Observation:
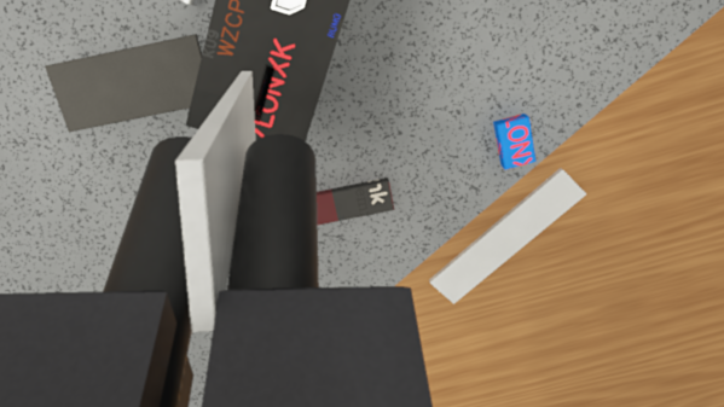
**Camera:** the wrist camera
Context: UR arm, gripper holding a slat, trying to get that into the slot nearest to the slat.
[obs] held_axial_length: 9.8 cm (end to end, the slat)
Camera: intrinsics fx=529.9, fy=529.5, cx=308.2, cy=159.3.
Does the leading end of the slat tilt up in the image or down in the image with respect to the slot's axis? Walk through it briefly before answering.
Leading end at (248, 107)
50 mm back along its center line: (233, 148)
If it were straight, that would be at (221, 165)
The difference has a component of 16.3 px up in the image
At about 4.71 px/mm, that's 16.3 / 4.71 = 3.5 mm
Its rear end leans asin(3.5 / 50) = 4° that way, so its leading end points down in the image
Answer: down

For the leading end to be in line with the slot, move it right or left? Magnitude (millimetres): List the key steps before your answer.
Leading end at (248, 107), slot at (263, 94)
Gap along the axis ≈ 43.1 mm
Pushed straight in, it lands at (261, 80)
Its miss has a component of 0.6 px left
Scale that way ≈ 2.71 px/mm
Offset = 0.6 / 2.71 = 0.2 mm
Answer: right, 0.2 mm

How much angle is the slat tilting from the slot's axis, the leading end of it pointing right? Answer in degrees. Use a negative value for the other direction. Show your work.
Leading end at (248, 107)
50 mm back along its center line: (233, 148)
If it were straight, that would be at (221, 165)
The difference has a component of 13.4 px right
At about 4.97 px/mm, that's 13.4 / 4.97 = 2.7 mm
Its rear end leans asin(2.7 / 50) = 3° that way, so its leading end points left
Answer: -3

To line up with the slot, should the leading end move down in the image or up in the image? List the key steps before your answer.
Leading end at (248, 107), slot at (263, 94)
Gap along the axis ≈ 43.1 mm
Pushed straight in, it lands at (261, 80)
Its miss has a component of 14.3 px up in the image
Scale that way ≈ 2.68 px/mm
Offset = 14.3 / 2.68 = 5.3 mm
Answer: down

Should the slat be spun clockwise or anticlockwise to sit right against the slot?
clockwise

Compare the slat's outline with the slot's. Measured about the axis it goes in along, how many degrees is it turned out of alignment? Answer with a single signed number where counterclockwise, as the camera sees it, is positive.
+18 degrees
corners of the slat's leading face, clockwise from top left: (241, 71), (252, 70), (255, 142), (245, 143)
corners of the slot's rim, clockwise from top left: (266, 65), (275, 68), (259, 122), (251, 120)
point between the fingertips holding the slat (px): (234, 157)
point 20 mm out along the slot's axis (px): (257, 107)
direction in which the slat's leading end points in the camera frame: [-0.05, -0.26, 0.96]
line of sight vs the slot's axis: 13 degrees
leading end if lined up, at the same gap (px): (250, 125)
